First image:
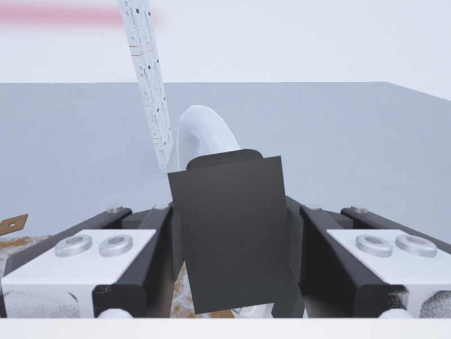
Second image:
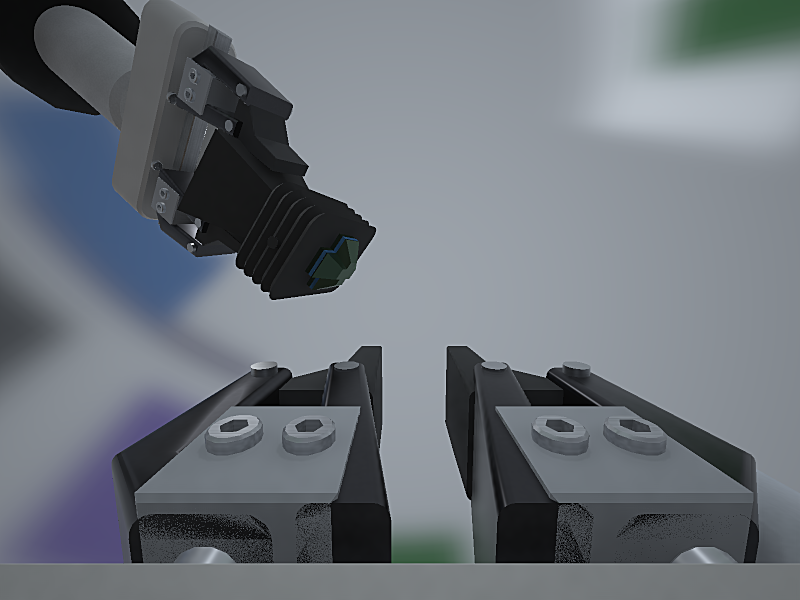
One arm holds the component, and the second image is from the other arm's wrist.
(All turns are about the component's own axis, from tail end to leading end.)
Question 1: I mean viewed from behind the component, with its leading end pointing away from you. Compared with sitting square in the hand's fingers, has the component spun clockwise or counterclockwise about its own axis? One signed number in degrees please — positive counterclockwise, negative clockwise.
9
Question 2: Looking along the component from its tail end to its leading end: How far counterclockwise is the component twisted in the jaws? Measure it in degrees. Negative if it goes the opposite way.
9
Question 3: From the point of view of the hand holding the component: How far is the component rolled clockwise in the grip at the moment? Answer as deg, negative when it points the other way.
-9
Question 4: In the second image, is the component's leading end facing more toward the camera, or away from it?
Toward
